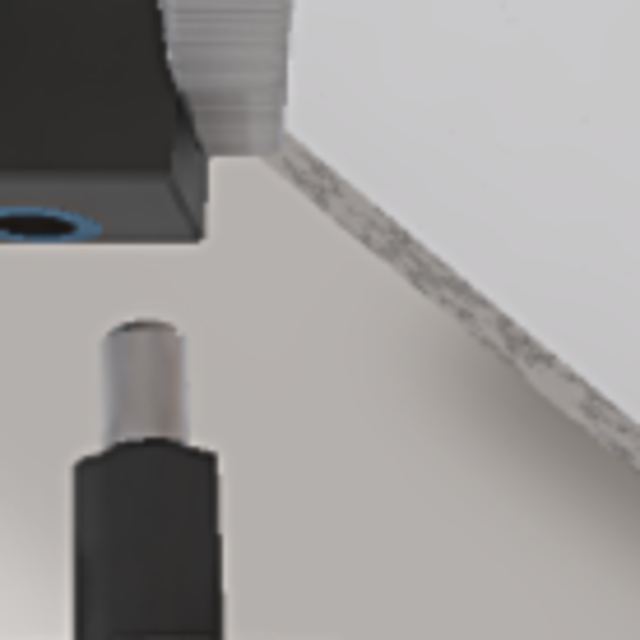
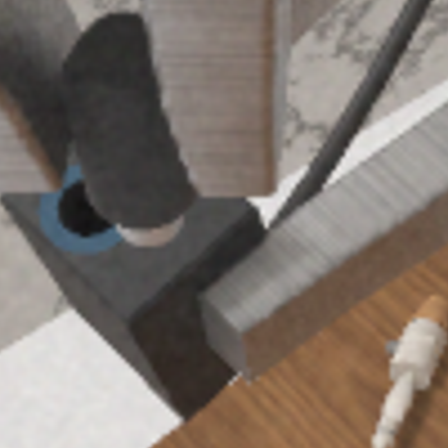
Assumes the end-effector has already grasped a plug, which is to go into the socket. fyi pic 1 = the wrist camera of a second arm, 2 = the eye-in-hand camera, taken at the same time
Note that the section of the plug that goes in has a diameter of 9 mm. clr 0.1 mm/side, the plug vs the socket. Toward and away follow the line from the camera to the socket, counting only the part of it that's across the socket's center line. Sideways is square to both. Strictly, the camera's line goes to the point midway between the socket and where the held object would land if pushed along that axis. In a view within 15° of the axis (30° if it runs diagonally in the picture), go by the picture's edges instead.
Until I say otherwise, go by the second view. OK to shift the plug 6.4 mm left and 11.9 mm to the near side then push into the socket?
No. That move goes the wrong way. Swing the plug's tail end 5.9° left and 4.4° to the far side, pivoting on its tip. Move the plug 6.4 mm left and 11.9 mm to the far side. Then slide it straight in.
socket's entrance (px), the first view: (34, 225)
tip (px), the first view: (143, 329)
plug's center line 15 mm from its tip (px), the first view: (146, 472)
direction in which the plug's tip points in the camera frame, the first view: [-0.10, -0.89, 0.44]
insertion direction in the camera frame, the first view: [0.00, -0.93, 0.37]
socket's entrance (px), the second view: (89, 206)
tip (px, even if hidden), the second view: (150, 218)
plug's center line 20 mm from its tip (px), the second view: (140, 157)
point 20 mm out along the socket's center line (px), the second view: (55, 146)
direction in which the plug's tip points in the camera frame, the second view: [-0.13, 0.42, 0.90]
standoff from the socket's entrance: 12.2 mm
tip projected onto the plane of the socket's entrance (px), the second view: (166, 252)
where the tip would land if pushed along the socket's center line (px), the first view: (151, 218)
